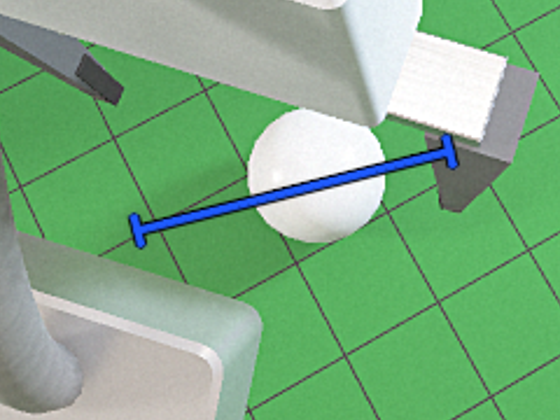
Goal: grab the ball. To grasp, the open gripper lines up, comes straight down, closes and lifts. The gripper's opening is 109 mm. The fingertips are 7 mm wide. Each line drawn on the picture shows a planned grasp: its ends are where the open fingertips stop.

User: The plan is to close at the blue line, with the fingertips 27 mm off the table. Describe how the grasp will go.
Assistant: It's held firmly, and lifts cleanly.
